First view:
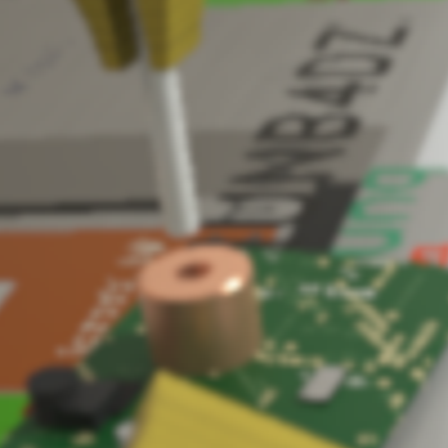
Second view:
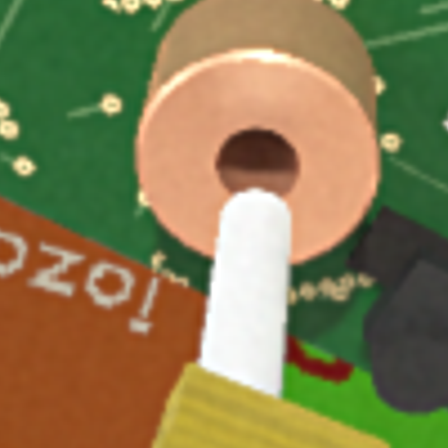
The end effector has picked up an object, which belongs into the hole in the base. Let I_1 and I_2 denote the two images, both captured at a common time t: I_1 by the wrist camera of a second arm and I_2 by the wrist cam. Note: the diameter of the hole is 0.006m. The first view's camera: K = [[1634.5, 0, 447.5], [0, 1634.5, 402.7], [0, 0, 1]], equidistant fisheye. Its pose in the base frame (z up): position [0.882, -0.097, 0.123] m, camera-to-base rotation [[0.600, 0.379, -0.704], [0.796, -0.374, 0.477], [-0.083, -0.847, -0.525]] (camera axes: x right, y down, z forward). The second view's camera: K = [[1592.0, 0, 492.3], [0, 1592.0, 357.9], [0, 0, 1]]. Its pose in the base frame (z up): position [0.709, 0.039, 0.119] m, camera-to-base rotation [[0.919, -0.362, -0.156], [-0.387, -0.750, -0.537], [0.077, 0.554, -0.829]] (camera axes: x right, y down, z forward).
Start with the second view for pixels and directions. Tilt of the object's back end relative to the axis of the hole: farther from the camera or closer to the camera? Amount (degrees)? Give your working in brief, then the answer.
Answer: Tip at [256, 222]
10 mm back along its center line: [248, 297]
If it were straight, that would be at [249, 299]
The difference has a component of 2.3 px closer to the camera
At about 13.58 px/mm, that's 2.3 / 13.58 = 0.2 mm
Its back end leans asin(0.2 / 10) = 1° that way, so its tip points farther from the camera
=> closer, 1 deg
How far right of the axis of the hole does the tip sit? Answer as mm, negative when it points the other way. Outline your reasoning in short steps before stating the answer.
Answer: Tip at [256, 222], hole at [258, 166]
Gap along the axis ≈ 7.2 mm
Pushed straight in, it lands at [261, 173]
Its miss has a component of 4.0 px right
Scale that way ≈ 14.14 px/mm
Offset = 4.0 / 14.14 = 0.3 mm
=> 0.3
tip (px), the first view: [182, 229]
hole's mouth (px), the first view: [193, 271]
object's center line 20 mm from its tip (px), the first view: [163, 103]
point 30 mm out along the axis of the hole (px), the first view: [161, 84]
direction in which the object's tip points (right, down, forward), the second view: [-0.07, -0.54, 0.84]
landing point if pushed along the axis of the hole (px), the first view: [189, 272]
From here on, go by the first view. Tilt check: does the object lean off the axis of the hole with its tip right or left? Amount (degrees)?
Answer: left, 1 deg
